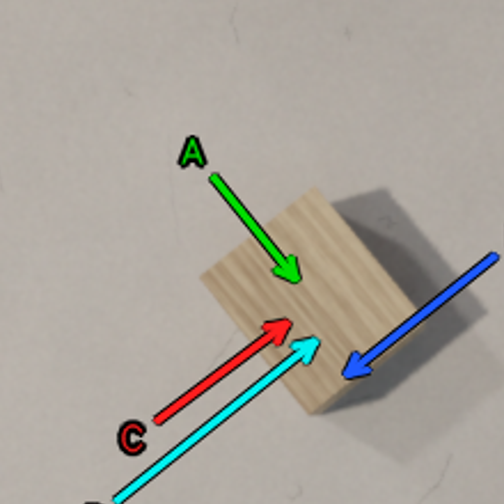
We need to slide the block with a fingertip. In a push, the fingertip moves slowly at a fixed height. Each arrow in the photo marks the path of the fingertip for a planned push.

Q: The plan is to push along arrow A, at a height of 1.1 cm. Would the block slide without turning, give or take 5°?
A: Yes
